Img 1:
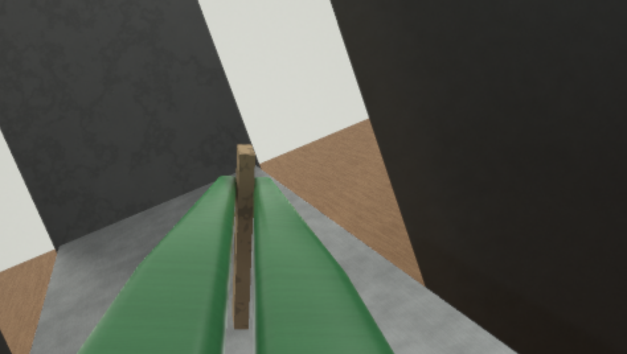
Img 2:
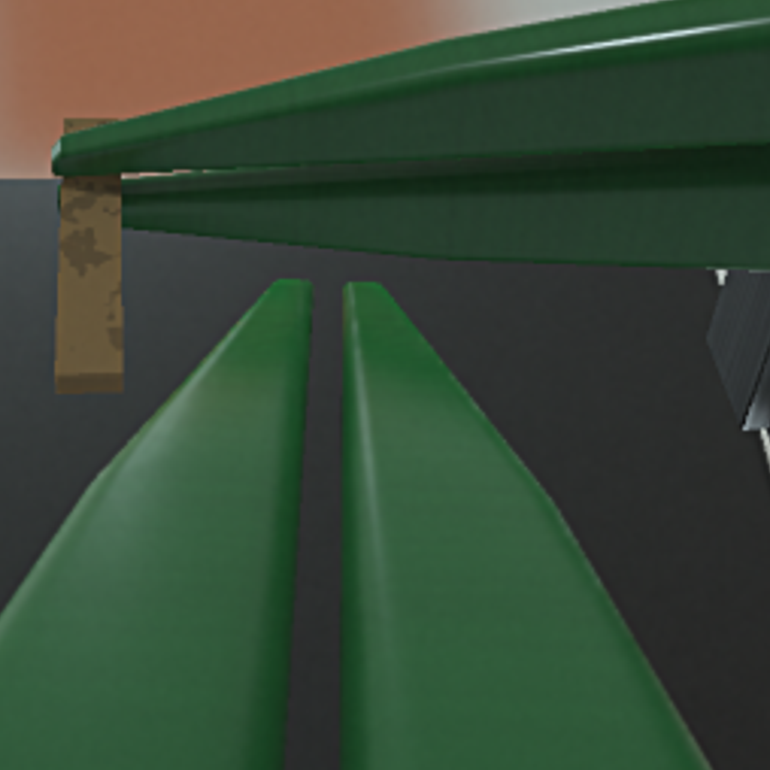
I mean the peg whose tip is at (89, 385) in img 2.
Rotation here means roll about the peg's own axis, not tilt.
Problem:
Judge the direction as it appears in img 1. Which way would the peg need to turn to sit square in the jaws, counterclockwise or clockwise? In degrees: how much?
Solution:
Clockwise, 5°
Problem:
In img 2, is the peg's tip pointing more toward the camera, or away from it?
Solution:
Toward
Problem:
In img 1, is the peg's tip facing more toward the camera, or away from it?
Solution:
Away
